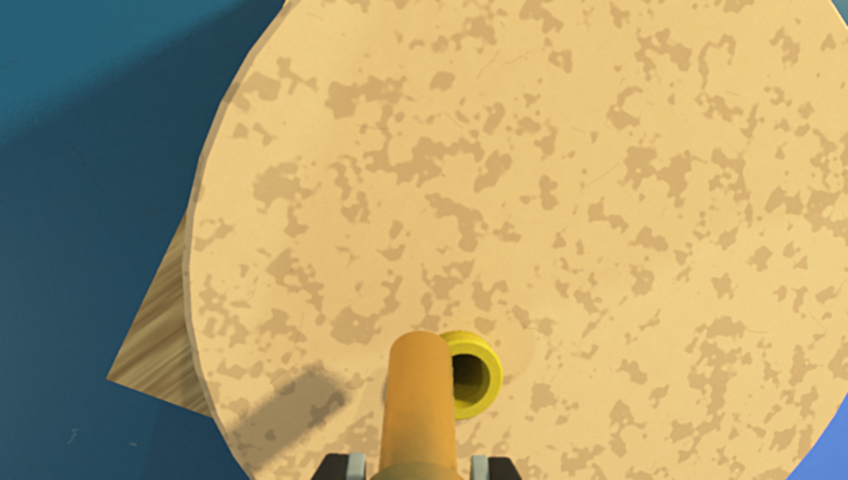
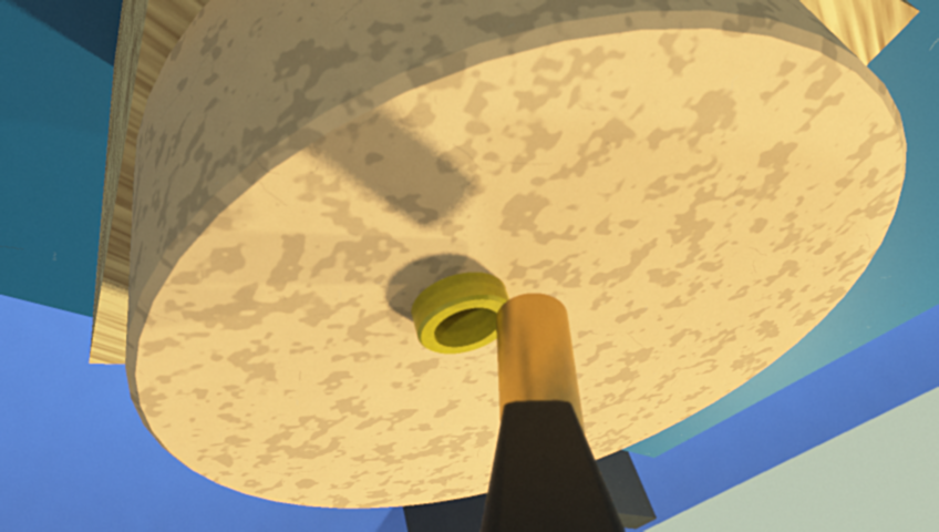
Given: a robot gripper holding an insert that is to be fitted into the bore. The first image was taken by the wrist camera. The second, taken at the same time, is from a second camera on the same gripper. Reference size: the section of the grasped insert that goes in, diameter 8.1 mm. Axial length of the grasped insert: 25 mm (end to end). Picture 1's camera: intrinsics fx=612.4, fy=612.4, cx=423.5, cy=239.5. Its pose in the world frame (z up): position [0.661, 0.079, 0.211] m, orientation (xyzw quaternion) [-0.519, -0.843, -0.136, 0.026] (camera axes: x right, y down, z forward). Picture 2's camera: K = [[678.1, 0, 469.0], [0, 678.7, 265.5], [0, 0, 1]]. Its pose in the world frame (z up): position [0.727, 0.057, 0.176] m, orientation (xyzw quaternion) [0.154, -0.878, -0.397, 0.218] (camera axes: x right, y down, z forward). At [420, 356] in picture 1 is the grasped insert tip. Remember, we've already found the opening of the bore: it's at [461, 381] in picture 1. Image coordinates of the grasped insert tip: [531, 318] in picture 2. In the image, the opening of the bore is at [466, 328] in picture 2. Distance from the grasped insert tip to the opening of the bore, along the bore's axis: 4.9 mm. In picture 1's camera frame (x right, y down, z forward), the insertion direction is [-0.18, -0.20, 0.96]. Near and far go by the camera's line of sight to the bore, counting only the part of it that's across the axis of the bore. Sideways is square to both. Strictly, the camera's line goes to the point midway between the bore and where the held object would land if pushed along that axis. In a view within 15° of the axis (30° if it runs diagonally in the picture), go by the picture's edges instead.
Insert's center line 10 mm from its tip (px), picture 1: [419, 410]
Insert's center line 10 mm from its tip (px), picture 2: [538, 390]
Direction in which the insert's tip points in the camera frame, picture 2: [0.00, -0.67, 0.75]
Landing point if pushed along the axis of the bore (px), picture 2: [518, 284]
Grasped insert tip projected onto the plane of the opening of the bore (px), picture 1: [413, 342]
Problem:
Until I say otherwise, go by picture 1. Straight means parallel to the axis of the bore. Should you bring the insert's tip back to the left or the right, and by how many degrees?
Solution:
The left, 16°
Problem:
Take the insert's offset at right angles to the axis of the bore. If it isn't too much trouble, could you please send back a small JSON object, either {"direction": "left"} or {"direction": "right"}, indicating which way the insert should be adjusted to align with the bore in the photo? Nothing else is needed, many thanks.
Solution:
{"direction": "right"}
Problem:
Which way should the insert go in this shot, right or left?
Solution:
It should go right.
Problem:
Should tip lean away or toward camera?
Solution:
away
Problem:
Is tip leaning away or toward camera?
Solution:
toward
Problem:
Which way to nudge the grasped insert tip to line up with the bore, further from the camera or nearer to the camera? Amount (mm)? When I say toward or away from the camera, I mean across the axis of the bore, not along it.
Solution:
8.7 mm further
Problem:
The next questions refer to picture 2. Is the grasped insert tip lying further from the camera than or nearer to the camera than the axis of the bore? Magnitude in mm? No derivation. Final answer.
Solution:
5.4 mm nearer
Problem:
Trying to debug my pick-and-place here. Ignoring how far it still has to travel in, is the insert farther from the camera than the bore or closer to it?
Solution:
Closer
